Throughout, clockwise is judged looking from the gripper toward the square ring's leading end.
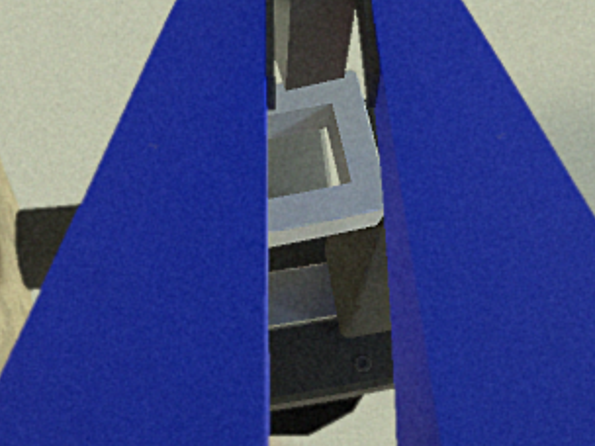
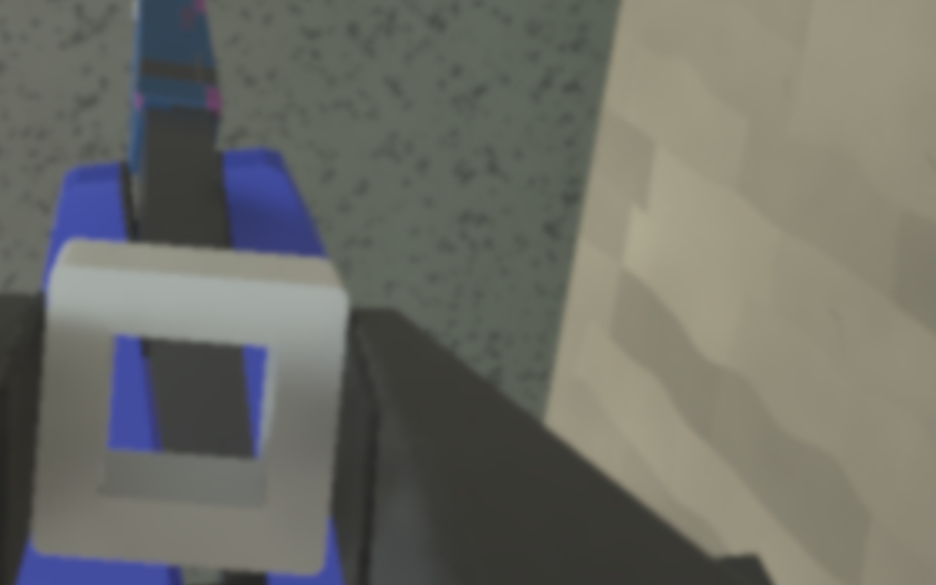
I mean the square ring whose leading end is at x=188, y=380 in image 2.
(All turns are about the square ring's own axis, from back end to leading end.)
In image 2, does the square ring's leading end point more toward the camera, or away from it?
away

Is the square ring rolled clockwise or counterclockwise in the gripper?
clockwise
